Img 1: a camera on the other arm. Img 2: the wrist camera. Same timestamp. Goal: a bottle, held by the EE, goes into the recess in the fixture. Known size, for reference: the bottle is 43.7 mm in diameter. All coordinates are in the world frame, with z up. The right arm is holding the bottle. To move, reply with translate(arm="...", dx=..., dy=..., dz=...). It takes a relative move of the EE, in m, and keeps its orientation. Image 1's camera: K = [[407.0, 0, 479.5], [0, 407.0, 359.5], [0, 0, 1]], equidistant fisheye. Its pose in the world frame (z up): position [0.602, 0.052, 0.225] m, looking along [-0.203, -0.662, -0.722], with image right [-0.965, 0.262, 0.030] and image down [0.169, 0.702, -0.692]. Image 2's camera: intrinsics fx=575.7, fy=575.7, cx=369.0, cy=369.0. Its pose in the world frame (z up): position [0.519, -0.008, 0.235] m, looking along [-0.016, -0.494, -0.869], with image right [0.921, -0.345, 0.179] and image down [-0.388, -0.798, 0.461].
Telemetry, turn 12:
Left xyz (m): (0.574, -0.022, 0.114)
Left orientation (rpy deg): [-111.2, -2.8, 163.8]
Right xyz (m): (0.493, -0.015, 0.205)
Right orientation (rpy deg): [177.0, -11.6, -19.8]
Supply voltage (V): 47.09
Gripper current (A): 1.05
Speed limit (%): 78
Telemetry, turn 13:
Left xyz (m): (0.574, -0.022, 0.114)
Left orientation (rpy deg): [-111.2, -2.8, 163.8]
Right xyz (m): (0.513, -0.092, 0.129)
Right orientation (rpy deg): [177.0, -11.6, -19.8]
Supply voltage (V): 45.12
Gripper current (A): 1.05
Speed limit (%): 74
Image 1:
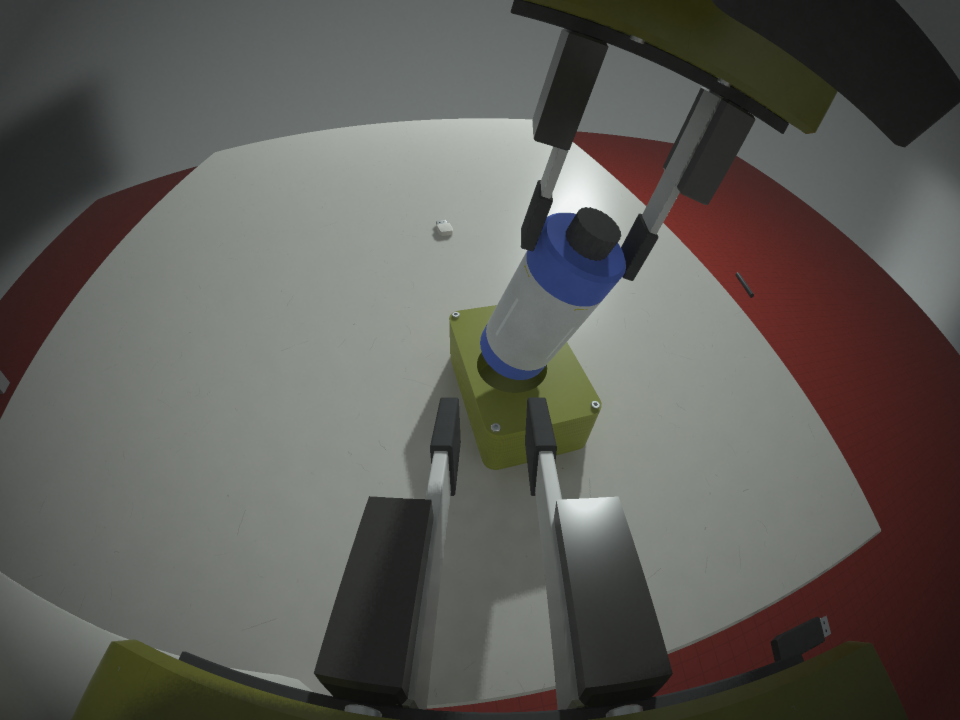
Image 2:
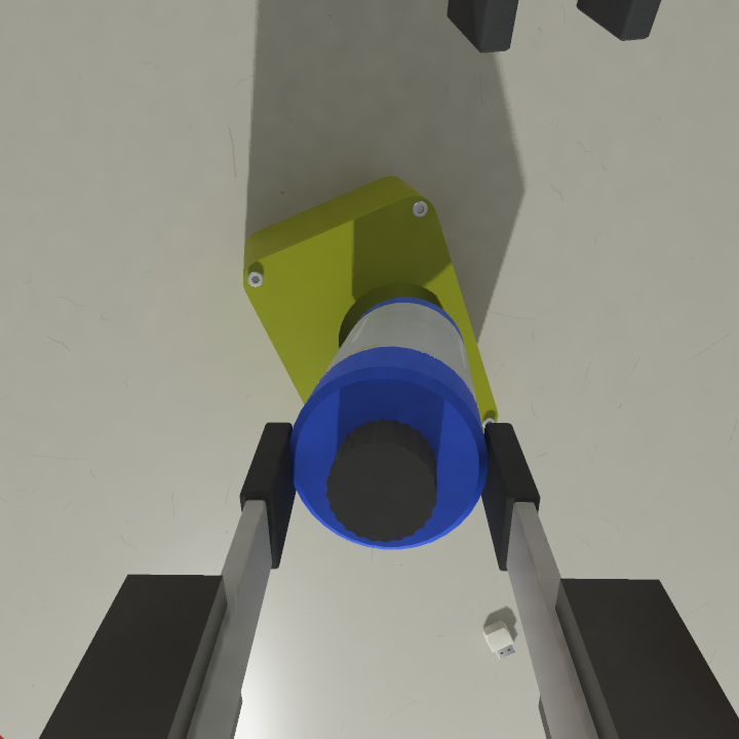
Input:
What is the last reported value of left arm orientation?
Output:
[-111.2, -2.8, 163.8]
